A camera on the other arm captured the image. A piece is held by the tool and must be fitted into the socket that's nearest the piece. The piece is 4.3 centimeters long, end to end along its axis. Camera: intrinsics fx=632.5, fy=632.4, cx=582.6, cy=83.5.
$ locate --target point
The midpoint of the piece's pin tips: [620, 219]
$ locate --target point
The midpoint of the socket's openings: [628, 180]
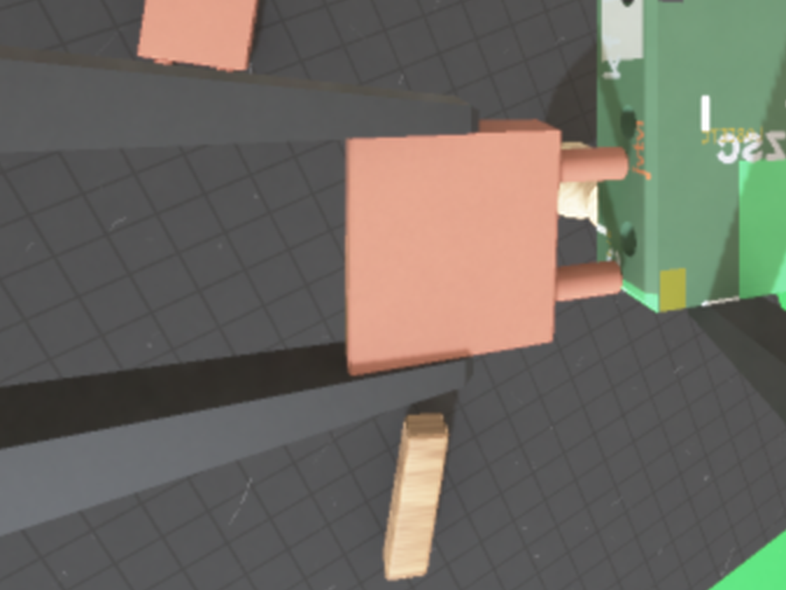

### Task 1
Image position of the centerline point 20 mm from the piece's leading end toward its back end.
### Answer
[503, 230]

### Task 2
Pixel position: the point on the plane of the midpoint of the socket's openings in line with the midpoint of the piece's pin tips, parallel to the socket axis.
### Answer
[626, 219]

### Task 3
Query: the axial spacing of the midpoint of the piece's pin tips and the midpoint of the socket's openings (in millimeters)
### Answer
1.2

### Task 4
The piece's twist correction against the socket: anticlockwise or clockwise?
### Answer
The twist correction is anticlockwise.
